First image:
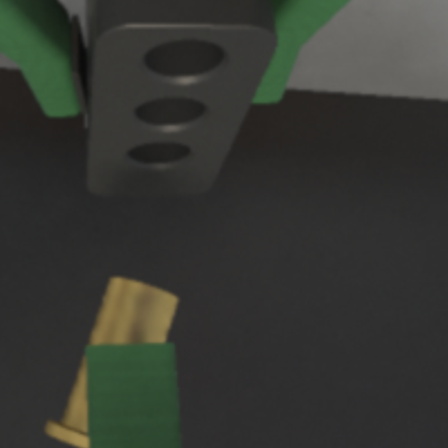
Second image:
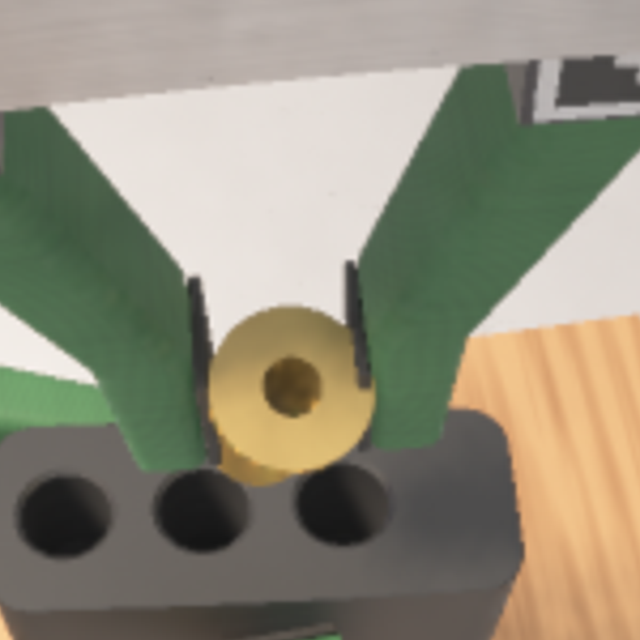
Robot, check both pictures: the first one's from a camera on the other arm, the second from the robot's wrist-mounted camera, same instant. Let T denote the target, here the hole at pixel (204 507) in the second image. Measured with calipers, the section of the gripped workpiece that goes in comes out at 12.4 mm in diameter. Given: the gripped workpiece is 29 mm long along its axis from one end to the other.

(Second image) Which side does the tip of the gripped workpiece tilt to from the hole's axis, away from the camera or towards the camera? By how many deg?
away, 20 degrees

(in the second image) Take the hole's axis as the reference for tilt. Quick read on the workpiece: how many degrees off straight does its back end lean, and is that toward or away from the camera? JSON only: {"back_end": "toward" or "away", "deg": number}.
{"back_end": "toward", "deg": 20}
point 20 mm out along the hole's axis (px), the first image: (177, 219)
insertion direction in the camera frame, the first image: [-0.05, -0.87, 0.48]
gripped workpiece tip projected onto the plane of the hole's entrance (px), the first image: (137, 132)

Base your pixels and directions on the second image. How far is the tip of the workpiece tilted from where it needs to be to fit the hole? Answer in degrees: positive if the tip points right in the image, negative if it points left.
-6°

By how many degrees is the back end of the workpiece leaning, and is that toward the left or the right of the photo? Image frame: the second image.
6°, toward the right.
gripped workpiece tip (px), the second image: (258, 433)

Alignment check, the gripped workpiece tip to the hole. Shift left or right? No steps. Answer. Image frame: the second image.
left
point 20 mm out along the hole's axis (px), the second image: (198, 438)
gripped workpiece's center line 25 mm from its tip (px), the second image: (286, 395)
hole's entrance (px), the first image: (170, 115)
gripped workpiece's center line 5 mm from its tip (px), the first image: (135, 316)
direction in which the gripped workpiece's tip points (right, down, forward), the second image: [-0.11, 0.19, 0.97]
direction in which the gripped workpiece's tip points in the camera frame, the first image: [0.30, -0.86, 0.41]
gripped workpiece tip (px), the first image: (144, 289)
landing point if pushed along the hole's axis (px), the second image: (259, 541)

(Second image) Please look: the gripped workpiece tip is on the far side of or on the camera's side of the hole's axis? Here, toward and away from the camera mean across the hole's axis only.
camera's side

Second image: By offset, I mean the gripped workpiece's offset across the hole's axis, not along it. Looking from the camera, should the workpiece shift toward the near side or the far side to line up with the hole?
Far side

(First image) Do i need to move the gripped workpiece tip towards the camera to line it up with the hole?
yes

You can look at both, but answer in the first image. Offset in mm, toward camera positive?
-6.7 mm
